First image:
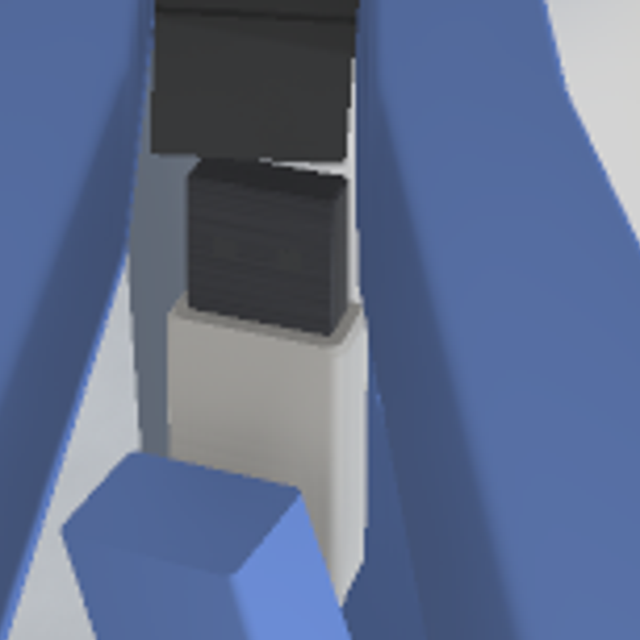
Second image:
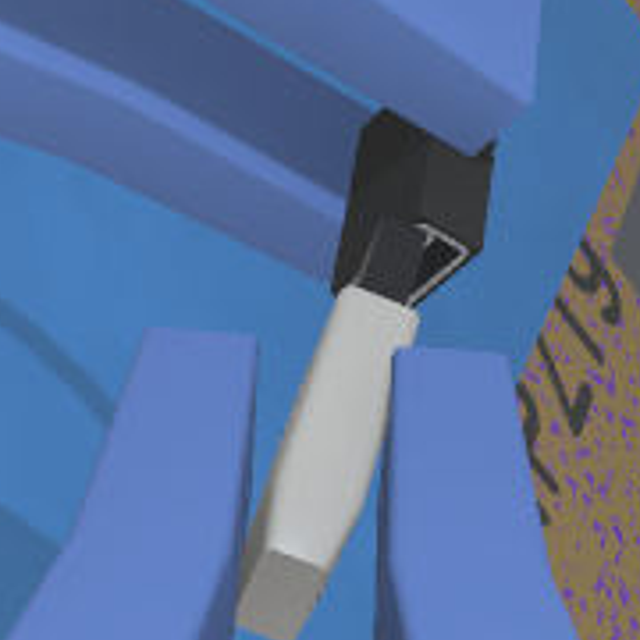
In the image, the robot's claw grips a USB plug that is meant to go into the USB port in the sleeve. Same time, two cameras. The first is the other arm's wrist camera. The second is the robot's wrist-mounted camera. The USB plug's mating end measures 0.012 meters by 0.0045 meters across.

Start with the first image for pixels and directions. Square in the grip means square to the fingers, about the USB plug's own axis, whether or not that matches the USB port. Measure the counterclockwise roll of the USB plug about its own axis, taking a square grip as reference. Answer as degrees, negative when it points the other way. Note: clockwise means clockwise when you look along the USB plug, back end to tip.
-14

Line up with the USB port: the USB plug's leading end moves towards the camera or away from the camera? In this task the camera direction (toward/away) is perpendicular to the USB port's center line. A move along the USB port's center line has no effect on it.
Away

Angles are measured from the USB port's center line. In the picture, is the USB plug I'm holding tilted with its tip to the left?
Yes

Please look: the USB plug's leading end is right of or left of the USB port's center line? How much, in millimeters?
Right, 1.6 mm

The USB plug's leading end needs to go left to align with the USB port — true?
Yes

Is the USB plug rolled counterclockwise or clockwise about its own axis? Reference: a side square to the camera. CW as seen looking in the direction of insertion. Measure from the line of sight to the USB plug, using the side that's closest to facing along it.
Counterclockwise

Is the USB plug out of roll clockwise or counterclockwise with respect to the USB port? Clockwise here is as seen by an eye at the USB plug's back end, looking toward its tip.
Counterclockwise

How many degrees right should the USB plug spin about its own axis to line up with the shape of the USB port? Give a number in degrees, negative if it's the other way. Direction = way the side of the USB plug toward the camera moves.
19

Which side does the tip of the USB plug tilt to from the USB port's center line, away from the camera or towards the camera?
Away

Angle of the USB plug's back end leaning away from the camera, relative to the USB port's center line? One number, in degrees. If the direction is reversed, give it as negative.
-8

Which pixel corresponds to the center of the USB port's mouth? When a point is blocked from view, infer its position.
(249, 130)

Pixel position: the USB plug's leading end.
(267, 176)

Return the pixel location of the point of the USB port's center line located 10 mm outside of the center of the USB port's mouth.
(243, 231)

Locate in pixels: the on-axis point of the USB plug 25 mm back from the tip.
(267, 447)

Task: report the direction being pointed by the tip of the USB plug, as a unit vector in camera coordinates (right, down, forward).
[0.00, -0.93, -0.36]

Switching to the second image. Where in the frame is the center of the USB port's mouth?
(404, 272)

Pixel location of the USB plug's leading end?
(387, 266)

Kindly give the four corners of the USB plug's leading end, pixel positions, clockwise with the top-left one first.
(384, 212), (430, 230), (390, 318), (346, 301)

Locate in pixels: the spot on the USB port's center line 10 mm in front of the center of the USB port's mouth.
(392, 351)

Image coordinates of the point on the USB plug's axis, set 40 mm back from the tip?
(283, 580)

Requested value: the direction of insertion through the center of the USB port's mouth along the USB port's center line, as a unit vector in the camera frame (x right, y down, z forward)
[0.14, -0.77, 0.62]

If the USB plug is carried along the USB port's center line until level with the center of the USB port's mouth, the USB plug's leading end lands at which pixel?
(390, 250)

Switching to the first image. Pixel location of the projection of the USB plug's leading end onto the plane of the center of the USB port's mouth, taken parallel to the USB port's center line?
(269, 154)

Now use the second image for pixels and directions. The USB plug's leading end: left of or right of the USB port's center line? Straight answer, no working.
Left

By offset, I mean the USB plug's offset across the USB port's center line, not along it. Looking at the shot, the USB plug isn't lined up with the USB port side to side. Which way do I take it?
Right

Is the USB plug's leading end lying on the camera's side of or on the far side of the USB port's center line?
Camera's side

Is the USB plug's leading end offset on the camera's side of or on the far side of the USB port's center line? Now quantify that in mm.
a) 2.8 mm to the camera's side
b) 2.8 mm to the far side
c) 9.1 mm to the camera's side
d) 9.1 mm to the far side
a

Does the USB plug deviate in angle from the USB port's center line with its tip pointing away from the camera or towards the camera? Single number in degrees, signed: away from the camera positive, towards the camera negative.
7

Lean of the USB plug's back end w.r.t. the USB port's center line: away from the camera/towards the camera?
Towards
